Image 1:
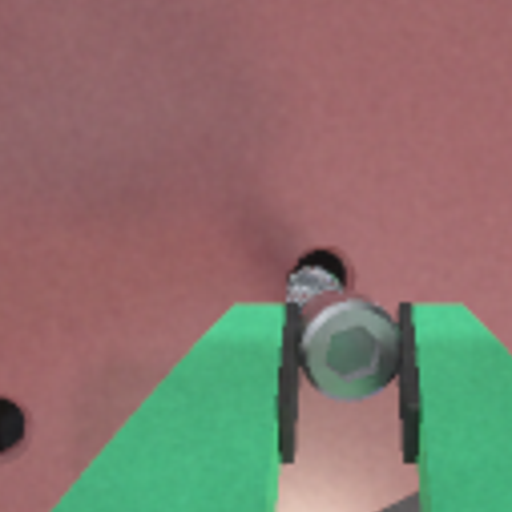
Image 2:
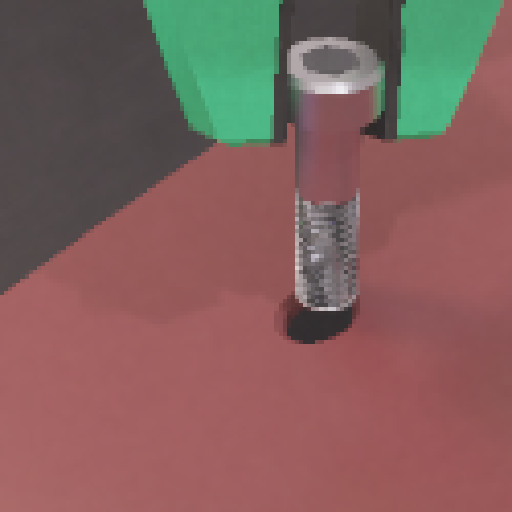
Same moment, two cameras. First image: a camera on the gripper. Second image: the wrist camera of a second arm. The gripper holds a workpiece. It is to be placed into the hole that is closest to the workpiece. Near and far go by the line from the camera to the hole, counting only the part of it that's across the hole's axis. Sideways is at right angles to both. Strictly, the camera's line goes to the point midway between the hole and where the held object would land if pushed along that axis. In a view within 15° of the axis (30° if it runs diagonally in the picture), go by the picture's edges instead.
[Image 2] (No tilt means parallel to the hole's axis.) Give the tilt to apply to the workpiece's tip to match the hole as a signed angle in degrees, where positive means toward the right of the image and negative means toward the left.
+14°

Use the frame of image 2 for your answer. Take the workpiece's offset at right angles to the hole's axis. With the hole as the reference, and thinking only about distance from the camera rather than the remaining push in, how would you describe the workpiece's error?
Further from the camera than the target

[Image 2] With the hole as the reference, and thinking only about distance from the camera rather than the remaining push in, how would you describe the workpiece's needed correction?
Closer to the camera

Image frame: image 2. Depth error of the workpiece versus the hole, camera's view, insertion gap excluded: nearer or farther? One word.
farther

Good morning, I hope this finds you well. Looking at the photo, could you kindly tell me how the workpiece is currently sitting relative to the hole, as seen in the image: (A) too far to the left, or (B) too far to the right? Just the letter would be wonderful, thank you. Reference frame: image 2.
B
